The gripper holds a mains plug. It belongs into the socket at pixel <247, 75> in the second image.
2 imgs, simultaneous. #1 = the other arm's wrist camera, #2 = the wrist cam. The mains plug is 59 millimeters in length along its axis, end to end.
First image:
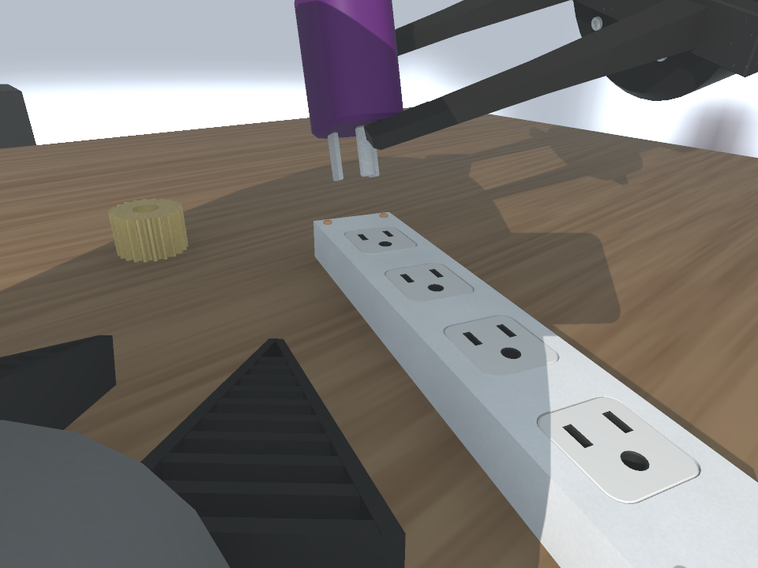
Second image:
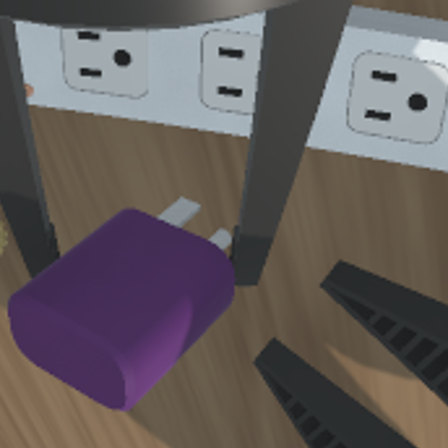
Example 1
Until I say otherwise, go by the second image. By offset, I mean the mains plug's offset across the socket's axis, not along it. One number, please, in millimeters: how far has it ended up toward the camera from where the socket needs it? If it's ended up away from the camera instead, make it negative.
-26 mm
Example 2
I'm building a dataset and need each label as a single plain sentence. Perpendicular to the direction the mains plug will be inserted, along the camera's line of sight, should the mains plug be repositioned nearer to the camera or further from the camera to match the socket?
It should be repositioned nearer to the camera.
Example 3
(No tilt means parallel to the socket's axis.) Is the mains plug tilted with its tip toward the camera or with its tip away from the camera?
It's tilted 7° with its tip toward the camera.
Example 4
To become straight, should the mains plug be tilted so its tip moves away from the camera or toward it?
It should be tilted so its tip moves away from the camera.
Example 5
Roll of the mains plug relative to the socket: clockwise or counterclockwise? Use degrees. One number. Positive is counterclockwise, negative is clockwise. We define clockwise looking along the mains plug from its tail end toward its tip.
0
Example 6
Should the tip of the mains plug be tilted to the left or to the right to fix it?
The tip should be tilted to the left.
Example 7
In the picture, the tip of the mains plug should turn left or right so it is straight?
left
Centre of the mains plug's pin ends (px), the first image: [361, 177]
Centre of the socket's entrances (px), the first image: [428, 281]
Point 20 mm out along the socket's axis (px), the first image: [431, 231]
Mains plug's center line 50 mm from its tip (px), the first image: [342, 12]
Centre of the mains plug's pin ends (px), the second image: [206, 228]
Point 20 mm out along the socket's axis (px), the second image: [233, 104]
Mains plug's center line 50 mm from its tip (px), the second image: [88, 334]
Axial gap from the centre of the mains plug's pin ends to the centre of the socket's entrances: 42 mm
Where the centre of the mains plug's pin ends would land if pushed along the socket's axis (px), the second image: [238, 152]
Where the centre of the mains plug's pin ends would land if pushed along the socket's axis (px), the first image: [360, 291]
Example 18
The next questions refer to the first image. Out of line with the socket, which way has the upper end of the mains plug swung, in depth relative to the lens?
Away from the lens
